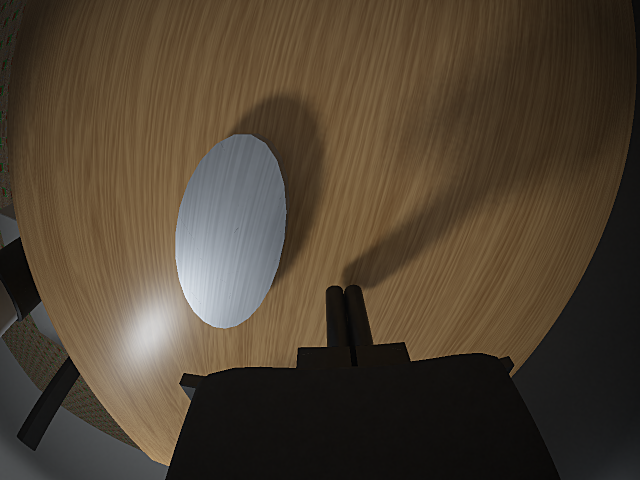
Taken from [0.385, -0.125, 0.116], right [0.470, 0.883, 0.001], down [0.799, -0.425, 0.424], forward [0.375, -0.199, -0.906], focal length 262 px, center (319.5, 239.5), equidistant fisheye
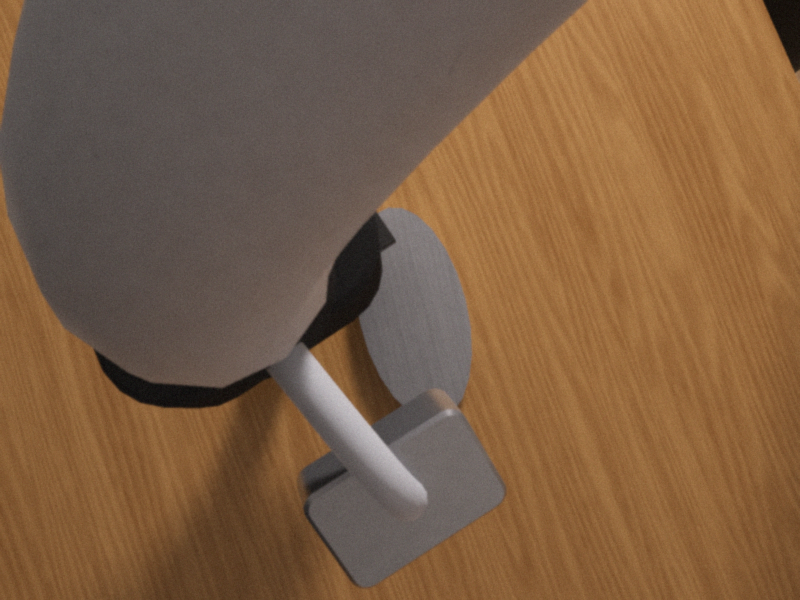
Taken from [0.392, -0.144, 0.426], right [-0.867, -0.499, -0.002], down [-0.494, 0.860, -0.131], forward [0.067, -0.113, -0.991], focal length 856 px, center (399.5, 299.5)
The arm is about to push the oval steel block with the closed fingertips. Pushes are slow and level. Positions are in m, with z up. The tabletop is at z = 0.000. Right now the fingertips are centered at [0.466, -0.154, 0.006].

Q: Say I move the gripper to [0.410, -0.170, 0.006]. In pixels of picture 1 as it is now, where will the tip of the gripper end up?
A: [258, 222]

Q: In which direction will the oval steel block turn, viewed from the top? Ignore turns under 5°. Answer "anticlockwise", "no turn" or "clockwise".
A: anticlockwise

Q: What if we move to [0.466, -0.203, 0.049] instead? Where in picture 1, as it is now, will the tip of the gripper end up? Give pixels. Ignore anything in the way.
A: [253, 387]

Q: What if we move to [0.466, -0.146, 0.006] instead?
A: [356, 291]

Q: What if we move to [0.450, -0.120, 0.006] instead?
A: [391, 245]

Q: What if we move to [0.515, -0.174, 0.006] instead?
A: [347, 359]
